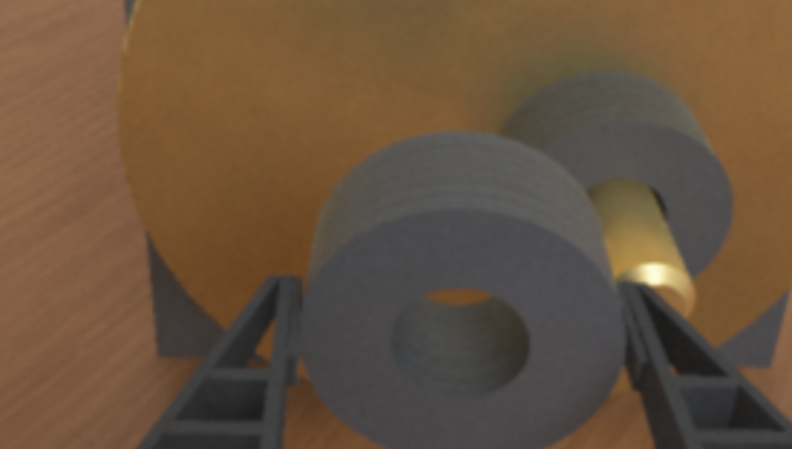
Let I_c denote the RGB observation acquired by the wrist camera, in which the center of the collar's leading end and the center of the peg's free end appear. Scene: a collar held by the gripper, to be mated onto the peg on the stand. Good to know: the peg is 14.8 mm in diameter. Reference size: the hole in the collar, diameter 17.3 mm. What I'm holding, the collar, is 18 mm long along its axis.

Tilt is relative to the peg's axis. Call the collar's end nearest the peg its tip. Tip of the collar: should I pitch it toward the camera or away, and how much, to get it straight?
Toward, 3°
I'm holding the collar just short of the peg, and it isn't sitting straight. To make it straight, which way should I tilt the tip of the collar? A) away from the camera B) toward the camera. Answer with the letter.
B
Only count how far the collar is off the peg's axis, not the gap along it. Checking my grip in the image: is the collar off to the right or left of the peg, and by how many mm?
Left, 25.1 mm
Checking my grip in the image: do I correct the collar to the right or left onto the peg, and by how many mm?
Right, 25.1 mm
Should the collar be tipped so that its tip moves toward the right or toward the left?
Its tip should move toward the left.
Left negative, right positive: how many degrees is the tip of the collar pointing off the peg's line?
3°
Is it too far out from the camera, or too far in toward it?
Too far in toward the camera, 26.2 mm.
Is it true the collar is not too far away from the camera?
Yes
